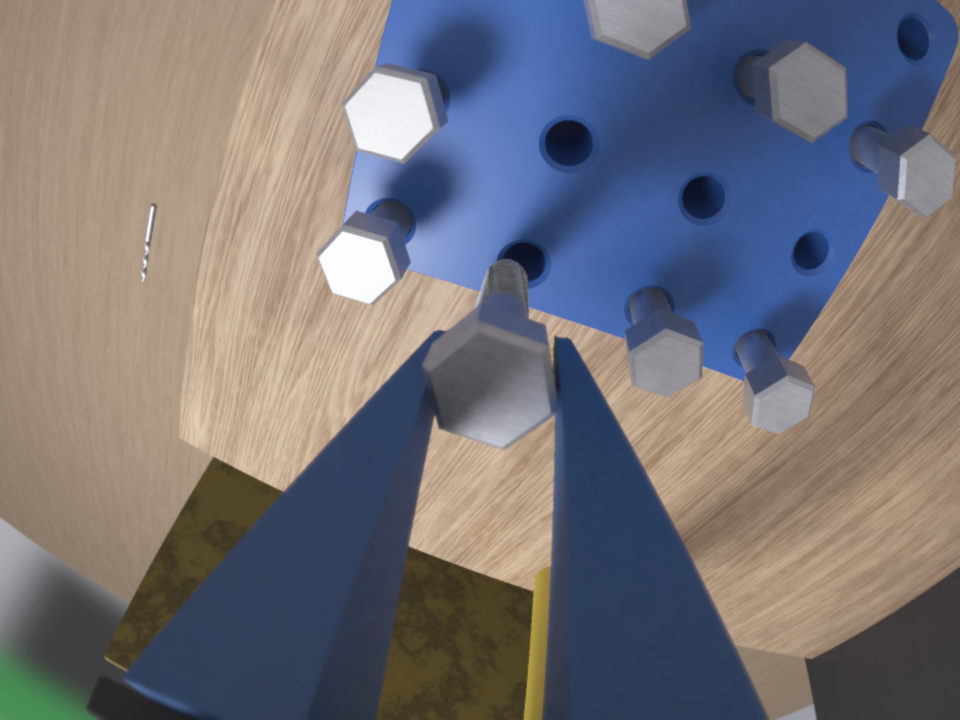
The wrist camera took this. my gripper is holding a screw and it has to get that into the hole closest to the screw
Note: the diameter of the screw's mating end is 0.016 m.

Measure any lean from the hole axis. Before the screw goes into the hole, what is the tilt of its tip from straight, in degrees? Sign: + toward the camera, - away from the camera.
-14°
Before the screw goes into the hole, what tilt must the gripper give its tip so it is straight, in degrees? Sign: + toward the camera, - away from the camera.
+14°
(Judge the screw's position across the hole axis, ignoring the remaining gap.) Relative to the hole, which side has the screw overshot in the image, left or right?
Left
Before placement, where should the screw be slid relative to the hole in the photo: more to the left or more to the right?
It should be slid more to the right.
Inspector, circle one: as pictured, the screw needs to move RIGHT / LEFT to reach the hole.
Right
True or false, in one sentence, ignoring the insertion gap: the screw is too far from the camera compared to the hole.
True, it is too far from the camera.
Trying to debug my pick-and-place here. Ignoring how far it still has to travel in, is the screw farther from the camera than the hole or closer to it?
Farther
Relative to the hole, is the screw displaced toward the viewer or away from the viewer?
Away from the viewer
